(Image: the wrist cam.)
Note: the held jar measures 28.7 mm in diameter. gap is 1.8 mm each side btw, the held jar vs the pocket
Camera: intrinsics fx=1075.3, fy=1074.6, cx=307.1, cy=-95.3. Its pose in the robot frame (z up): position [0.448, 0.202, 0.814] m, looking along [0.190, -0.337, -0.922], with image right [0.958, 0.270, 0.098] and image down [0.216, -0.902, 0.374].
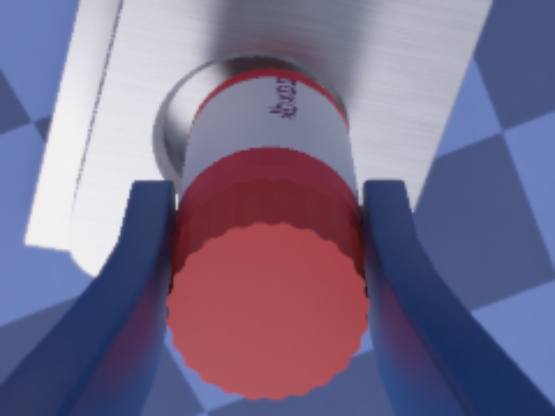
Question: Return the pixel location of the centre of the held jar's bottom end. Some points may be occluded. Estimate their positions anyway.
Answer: (269,138)

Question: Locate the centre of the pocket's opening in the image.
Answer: (251,138)

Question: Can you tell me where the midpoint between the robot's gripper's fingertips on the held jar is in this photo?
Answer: (268,219)

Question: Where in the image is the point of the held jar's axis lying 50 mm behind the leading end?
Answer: (268,307)

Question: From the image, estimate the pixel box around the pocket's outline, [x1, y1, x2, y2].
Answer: [163, 62, 338, 210]

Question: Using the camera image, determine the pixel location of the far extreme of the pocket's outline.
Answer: (259,210)

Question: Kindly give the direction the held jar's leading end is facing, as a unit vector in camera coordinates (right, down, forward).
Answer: [-0.03, -0.25, 0.97]

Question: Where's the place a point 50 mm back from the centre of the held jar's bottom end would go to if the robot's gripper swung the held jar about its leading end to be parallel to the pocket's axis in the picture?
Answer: (293,346)

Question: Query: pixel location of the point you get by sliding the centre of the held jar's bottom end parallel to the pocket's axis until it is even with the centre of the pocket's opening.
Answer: (268,130)

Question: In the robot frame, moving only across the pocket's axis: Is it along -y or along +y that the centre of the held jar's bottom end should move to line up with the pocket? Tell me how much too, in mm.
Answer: -y, 2 mm

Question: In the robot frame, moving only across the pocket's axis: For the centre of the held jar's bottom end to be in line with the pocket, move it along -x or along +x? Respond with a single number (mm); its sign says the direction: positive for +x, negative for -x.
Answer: -3

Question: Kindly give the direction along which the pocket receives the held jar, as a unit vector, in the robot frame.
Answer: [0.00, 0.00, -1.00]

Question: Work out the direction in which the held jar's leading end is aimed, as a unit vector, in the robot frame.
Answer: [0.10, -0.11, -0.99]

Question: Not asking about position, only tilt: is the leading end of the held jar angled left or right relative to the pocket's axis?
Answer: Right

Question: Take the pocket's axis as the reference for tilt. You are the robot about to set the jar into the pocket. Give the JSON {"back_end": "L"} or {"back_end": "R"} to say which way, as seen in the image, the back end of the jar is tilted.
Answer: {"back_end": "L"}

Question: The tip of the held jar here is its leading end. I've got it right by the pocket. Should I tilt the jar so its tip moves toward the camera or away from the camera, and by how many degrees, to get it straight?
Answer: Tip toward the camera, 8°

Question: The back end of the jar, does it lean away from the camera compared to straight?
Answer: No
